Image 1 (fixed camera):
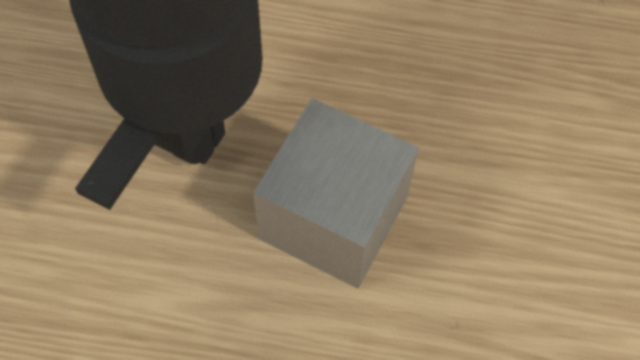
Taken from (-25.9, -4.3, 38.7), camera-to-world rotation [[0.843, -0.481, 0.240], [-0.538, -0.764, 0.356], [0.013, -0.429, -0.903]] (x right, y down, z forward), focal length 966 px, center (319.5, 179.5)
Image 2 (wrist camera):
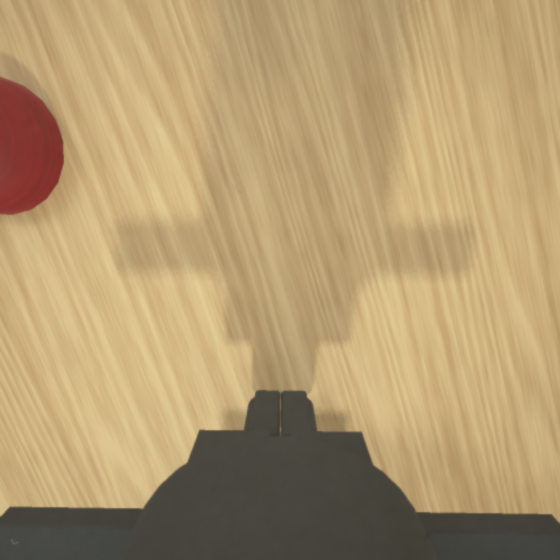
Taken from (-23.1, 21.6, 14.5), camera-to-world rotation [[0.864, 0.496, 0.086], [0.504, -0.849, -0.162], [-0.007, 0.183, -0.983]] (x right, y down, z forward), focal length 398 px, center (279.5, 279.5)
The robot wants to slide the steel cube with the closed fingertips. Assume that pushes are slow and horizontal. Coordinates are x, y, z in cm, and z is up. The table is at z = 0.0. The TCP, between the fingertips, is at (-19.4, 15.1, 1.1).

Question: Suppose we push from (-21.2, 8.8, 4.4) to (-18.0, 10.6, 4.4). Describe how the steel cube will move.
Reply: It slides, and turns clockwise by about 30° (seen from above).
